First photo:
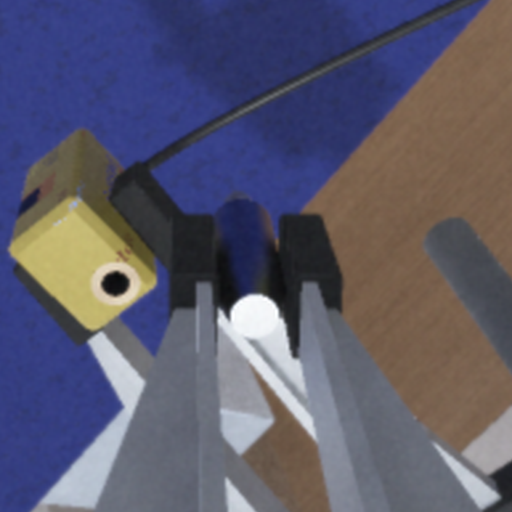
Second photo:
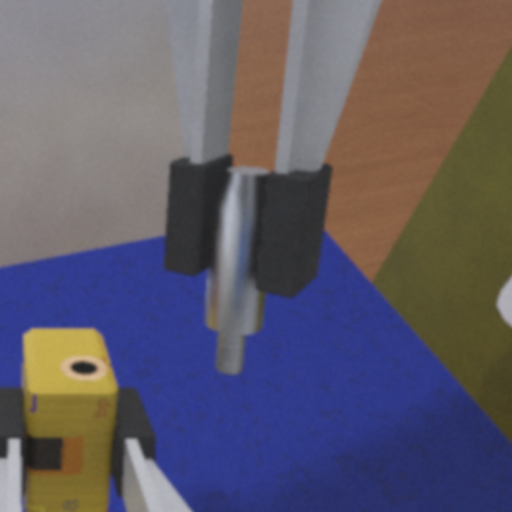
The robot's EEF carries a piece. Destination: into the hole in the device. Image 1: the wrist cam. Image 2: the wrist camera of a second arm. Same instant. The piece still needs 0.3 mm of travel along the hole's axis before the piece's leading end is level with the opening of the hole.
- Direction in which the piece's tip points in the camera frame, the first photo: [-0.03, -0.27, 0.96]
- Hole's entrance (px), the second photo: [84, 367]
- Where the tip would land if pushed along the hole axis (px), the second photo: [227, 372]
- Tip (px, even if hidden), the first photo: [237, 202]
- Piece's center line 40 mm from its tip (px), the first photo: [253, 308]
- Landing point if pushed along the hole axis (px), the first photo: [237, 201]
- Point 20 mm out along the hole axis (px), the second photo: [88, 281]
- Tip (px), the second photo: [227, 371]
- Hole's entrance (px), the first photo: [115, 283]
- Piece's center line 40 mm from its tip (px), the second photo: [246, 183]
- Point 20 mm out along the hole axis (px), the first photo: [114, 341]
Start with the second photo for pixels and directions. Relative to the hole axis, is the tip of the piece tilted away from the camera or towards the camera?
Towards
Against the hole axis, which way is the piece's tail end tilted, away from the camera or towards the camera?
Away
